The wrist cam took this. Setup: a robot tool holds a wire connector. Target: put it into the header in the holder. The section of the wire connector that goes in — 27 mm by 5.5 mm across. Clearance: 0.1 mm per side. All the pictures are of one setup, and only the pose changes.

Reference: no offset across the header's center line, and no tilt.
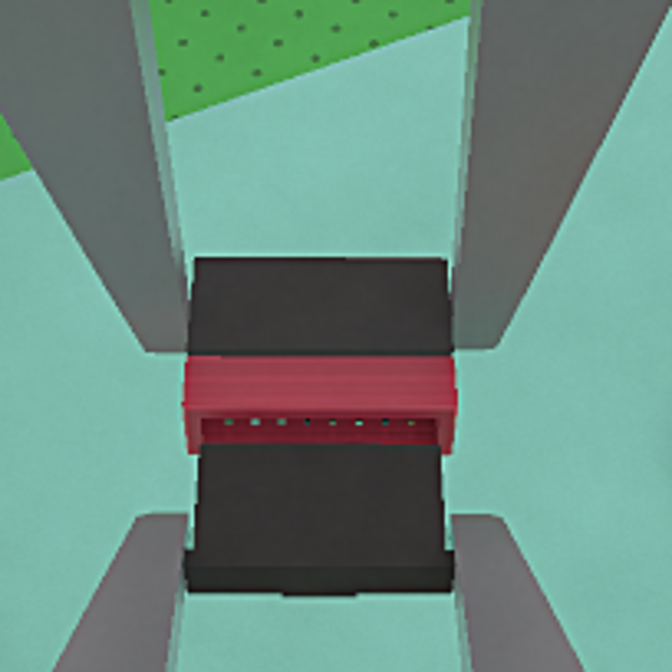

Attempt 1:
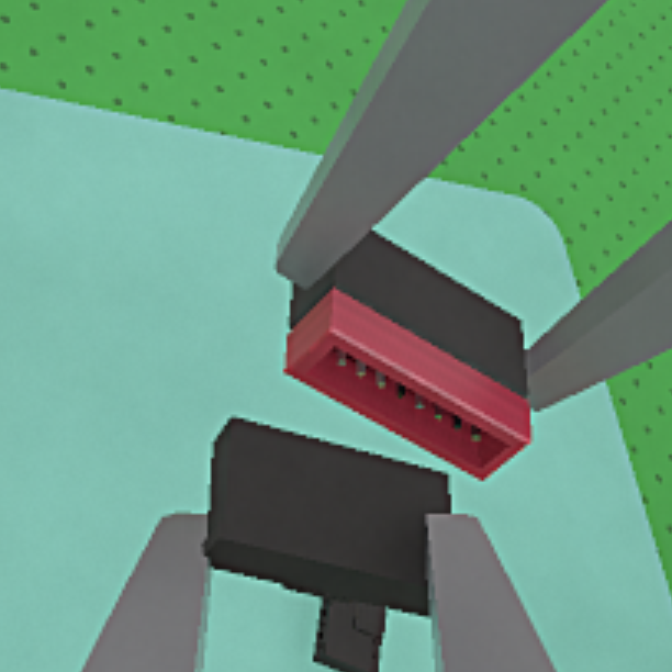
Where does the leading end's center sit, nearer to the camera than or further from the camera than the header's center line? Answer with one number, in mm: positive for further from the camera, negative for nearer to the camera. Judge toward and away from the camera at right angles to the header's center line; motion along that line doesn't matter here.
-5
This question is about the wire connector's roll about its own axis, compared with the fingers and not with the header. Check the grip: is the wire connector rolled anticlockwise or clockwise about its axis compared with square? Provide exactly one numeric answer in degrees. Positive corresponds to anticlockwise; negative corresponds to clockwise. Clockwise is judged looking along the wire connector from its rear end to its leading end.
-24
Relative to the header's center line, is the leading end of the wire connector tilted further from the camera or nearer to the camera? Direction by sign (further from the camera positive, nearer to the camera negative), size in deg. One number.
-8

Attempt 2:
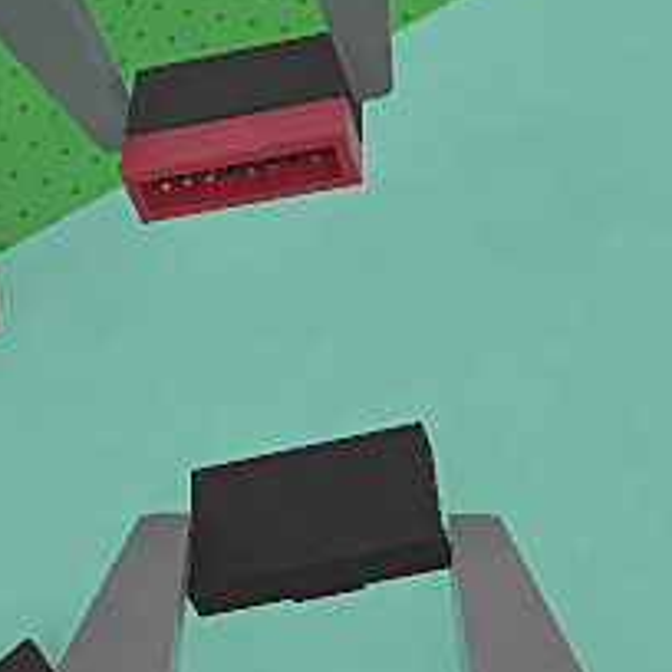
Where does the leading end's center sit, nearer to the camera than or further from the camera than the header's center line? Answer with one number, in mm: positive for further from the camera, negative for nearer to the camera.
3
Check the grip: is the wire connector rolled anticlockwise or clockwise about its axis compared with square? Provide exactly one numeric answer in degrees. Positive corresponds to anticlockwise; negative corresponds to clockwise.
16
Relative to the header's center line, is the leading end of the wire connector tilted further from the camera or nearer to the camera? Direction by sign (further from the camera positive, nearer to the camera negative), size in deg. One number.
-1

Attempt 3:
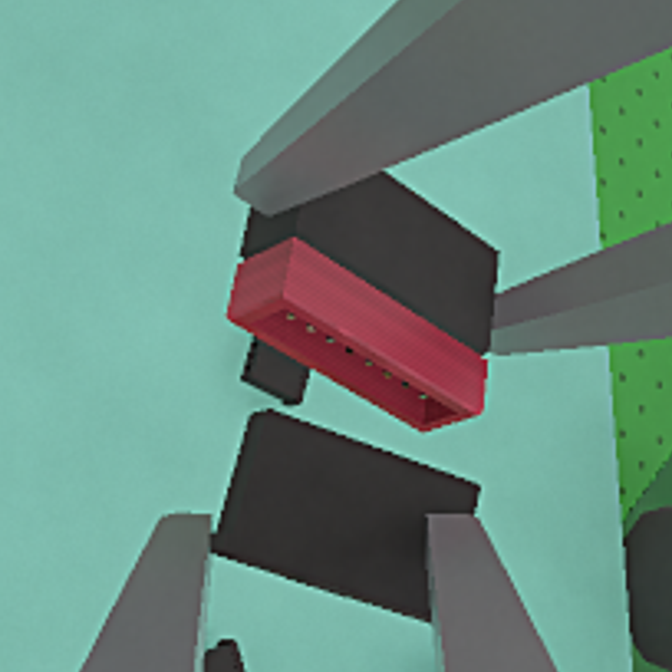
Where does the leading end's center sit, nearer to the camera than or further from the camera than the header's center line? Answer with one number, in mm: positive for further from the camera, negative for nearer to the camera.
4
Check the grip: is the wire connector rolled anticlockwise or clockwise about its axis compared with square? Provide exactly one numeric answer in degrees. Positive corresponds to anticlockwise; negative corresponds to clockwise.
-25
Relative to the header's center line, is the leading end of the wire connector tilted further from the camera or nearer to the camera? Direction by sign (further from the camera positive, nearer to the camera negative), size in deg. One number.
-14

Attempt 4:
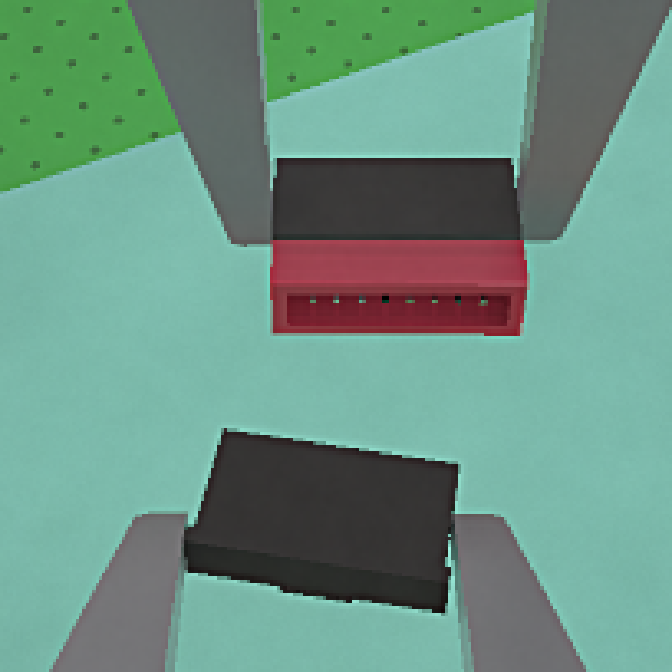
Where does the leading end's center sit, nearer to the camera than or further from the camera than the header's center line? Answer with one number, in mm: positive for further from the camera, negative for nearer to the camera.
2
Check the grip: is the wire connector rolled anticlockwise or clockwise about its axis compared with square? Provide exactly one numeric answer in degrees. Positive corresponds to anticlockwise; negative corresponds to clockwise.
0
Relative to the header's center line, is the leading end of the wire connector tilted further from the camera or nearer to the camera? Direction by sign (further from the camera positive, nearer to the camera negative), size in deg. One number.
0

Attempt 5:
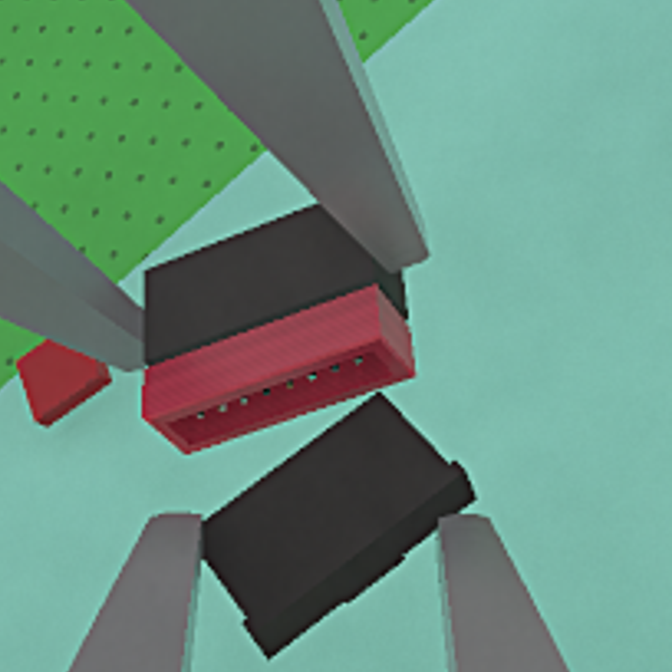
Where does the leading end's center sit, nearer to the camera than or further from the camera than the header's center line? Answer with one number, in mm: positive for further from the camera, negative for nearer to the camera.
2
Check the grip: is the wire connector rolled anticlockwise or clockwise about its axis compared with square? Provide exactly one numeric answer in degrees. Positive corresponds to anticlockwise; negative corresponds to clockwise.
20
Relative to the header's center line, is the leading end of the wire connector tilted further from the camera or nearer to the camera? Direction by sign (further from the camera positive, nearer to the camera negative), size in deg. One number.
11

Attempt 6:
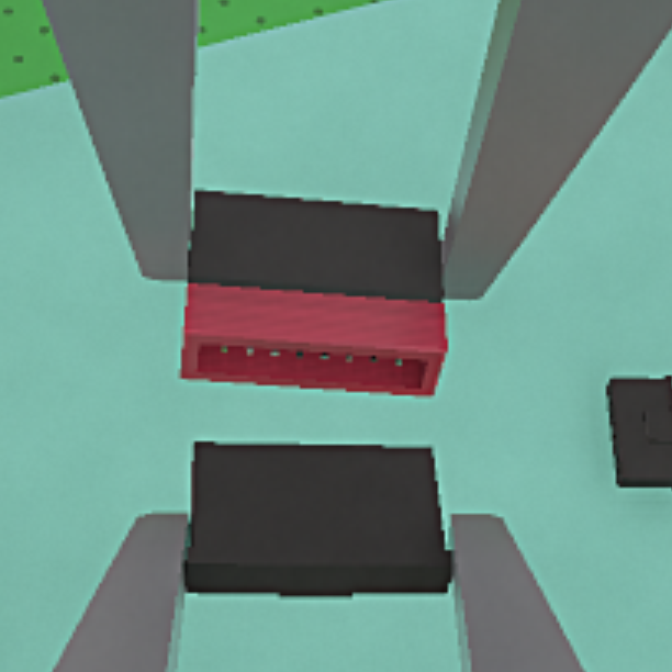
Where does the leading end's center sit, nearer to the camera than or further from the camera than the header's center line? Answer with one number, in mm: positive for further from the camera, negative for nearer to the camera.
0
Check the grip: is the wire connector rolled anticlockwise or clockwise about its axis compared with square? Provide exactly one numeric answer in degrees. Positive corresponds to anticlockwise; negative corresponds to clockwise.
-6
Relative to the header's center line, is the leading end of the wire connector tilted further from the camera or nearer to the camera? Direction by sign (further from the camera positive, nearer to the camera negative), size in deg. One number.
2

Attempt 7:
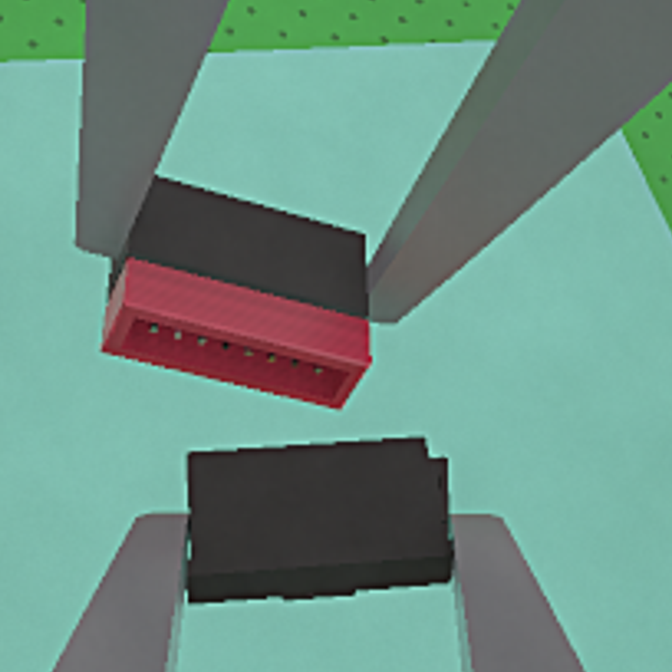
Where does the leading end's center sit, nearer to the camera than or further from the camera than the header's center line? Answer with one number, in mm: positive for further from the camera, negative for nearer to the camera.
0
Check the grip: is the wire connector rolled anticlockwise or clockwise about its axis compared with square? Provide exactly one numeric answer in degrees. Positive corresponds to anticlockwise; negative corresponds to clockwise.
-3
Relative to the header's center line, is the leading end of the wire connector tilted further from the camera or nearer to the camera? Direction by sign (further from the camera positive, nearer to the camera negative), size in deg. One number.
-2
